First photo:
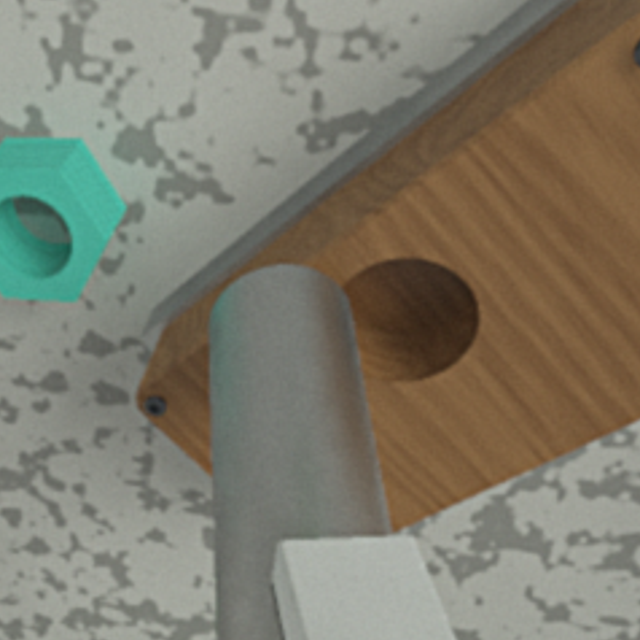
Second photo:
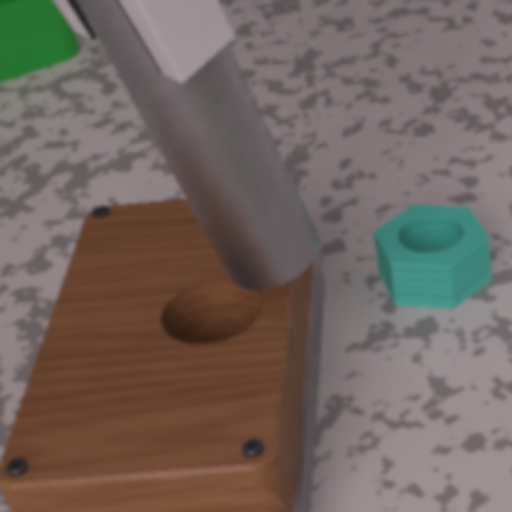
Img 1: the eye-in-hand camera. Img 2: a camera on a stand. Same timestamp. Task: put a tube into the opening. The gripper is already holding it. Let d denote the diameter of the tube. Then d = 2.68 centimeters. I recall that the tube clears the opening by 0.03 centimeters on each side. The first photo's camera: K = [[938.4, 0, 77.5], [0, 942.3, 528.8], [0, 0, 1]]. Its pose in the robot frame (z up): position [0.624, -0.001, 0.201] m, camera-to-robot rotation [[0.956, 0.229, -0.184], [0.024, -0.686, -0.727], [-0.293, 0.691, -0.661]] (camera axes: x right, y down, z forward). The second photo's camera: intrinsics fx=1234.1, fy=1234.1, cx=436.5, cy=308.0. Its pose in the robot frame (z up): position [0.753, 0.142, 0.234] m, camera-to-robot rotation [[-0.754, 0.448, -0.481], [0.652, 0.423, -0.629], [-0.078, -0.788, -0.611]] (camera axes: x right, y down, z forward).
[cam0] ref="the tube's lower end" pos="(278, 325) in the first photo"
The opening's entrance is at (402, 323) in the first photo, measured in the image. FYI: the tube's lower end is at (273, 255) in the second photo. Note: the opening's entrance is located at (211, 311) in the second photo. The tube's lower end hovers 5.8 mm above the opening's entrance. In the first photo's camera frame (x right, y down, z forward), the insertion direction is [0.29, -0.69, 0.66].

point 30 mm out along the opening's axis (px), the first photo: (390, 420)
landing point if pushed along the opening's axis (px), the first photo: (283, 309)
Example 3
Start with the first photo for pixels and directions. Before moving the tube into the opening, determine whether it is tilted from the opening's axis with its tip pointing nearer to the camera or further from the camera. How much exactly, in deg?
4° nearer
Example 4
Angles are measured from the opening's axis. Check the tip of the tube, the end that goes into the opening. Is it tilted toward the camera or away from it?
Toward the camera
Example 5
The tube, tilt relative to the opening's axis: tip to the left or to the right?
left
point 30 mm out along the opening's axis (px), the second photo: (189, 217)
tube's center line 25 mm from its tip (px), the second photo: (238, 185)
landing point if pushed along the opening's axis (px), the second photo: (277, 272)
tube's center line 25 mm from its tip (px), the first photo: (287, 414)
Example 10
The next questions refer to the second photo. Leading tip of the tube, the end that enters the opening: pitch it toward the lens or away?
Toward the lens
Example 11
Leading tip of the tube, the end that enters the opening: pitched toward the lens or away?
Away
